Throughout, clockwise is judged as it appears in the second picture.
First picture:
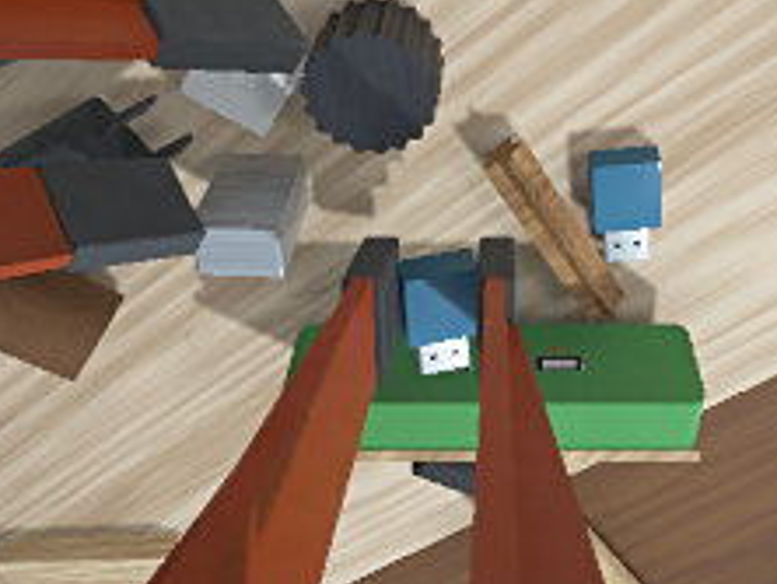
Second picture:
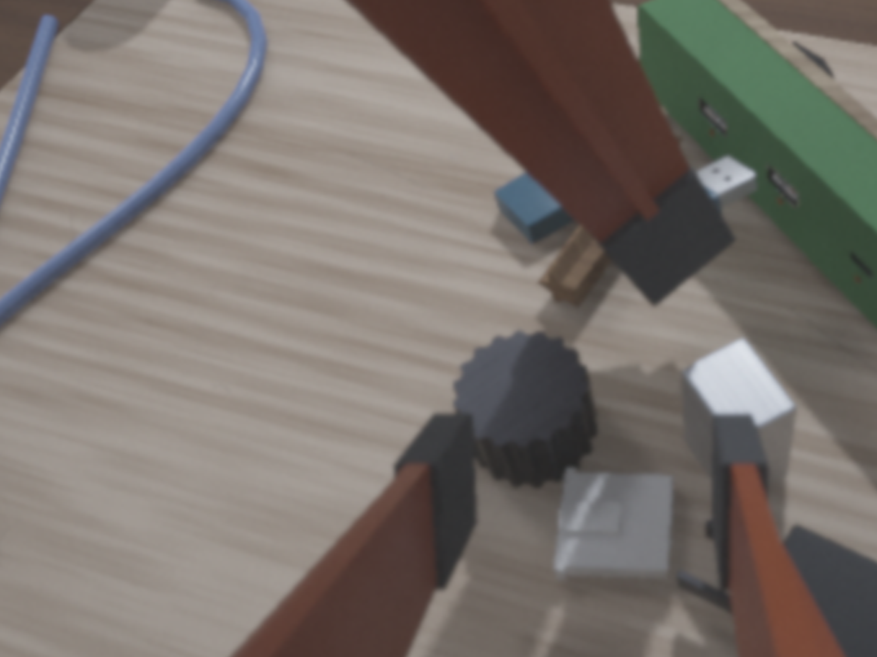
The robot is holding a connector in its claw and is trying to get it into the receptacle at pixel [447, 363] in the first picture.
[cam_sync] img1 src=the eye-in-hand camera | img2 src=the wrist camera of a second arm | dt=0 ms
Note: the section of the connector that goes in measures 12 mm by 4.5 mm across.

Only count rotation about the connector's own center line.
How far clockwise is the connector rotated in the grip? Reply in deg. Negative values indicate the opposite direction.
-16
